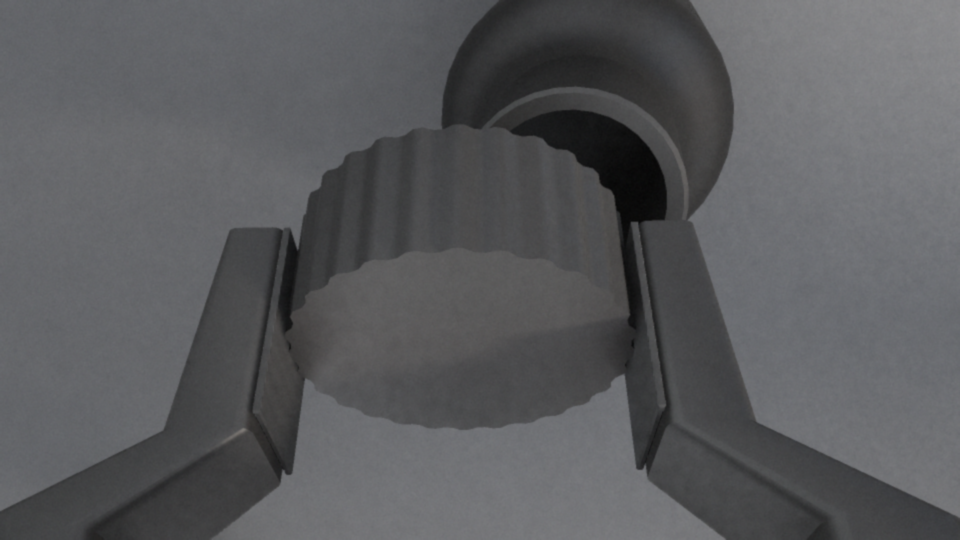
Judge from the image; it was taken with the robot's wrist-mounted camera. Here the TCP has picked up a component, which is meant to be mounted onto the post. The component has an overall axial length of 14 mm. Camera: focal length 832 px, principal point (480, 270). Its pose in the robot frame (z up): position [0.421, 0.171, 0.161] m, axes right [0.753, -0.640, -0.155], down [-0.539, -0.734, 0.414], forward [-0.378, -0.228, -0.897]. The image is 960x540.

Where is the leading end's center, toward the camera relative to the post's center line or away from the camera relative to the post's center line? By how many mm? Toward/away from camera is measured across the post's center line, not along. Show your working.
Leading end at (462, 239), post at (570, 203)
Gap along the axis ≈ 12.0 mm
Pushed straight on, it lands at (479, 201)
Its miss has a component of 25.0 px away from the camera
Scale that way ≈ 7.93 px/mm
Offset = 25.0 / 7.93 = 3.2 mm
Answer: away, 3.2 mm
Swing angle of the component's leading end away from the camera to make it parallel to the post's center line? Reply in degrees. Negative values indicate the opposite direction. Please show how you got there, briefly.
Leading end at (462, 239)
10 mm back along its center line: (461, 318)
If it were straight, that would be at (444, 279)
The difference has a component of 38.9 px away from the camera
At about 9.01 px/mm, that's 38.9 / 9.01 = 4.3 mm
Its tail end leans asin(4.3 / 10) = 25° that way, so its leading end points toward the camera
Answer: 25
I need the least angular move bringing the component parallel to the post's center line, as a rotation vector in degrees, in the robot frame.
[-28, 12, 0]
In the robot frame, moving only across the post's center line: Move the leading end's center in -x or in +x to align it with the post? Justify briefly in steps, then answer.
Move right ≈ 10.3 mm, along [0.57, -0.82, 0.00]
Move away from the camera ≈ -3.1 mm, along [-0.82, -0.57, 0.00]
x: 10.3 × 0.57 + -3.1 × -0.82 = 8.4 mm
Answer: +x
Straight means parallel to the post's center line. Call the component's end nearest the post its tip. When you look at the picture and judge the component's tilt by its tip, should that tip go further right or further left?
The tip should go further right.
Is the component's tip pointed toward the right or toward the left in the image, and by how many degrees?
Toward the left, 15°
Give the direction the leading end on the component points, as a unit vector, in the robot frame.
[0.21, 0.46, -0.86]
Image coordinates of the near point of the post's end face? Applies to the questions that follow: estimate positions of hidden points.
(606, 98)
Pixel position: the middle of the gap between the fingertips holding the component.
(462, 265)
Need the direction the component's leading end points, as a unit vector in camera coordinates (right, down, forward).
[-0.01, -0.81, 0.59]
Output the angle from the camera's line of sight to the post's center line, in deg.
20 deg
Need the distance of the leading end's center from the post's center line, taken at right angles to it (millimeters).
10.8 mm
